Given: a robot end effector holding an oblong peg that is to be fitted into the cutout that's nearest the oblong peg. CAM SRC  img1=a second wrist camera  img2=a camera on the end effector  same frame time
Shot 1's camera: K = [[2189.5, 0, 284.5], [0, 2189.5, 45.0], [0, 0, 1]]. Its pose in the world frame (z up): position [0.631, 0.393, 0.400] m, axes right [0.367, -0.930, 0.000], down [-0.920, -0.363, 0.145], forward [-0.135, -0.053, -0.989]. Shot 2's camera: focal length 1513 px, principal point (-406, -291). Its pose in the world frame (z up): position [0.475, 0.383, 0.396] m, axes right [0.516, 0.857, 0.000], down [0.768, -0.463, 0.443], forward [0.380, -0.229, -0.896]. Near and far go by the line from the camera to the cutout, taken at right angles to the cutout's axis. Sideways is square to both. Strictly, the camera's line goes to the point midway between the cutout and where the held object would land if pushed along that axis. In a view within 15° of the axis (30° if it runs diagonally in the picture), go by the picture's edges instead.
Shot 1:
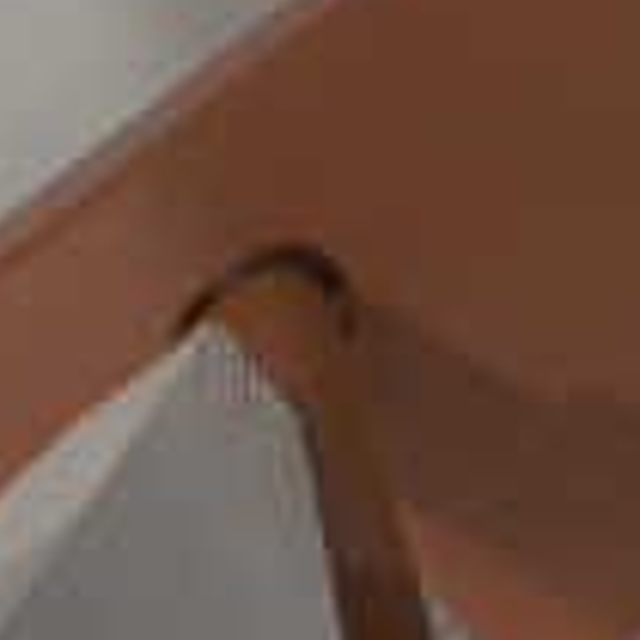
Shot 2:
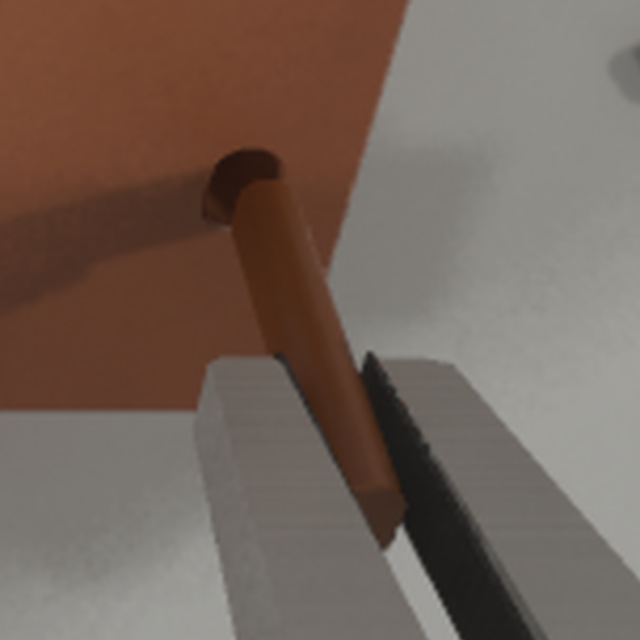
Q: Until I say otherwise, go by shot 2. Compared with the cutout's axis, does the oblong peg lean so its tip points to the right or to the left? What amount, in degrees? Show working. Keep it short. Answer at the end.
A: Tip at (263, 214)
20 mm back along its center line: (320, 389)
If it were straight, that would be at (357, 389)
The difference has a component of 33.3 px to the left
At about 12.23 px/mm, that's 33.3 / 12.23 = 2.7 mm
Its rear end leans asin(2.7 / 20) = 8° that way, so its tip points to the right
=> 8° right
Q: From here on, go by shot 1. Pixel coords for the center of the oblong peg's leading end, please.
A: (251, 337)
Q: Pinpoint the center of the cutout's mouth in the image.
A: (264, 325)
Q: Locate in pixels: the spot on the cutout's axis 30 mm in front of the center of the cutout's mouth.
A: (257, 525)
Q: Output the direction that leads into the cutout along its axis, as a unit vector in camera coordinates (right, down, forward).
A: [0.00, -0.15, 0.99]
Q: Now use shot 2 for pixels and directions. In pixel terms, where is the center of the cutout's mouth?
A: (242, 191)
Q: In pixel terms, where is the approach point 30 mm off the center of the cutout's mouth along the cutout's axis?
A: (385, 461)
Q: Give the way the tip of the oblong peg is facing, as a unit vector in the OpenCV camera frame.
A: [0.15, -0.45, 0.88]
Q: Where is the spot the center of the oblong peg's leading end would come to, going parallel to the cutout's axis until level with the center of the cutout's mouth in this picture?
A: (249, 188)
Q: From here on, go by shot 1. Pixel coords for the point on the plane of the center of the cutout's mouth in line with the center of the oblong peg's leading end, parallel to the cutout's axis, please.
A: (252, 320)
